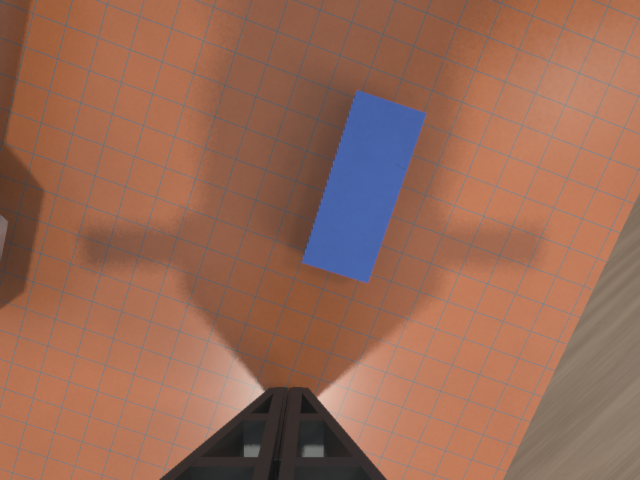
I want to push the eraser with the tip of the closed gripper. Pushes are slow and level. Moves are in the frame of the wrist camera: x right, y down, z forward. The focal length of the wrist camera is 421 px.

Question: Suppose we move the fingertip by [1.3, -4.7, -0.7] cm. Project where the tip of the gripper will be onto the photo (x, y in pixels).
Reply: [330, 258]

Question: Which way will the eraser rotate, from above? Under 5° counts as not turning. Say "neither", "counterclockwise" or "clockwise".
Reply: neither
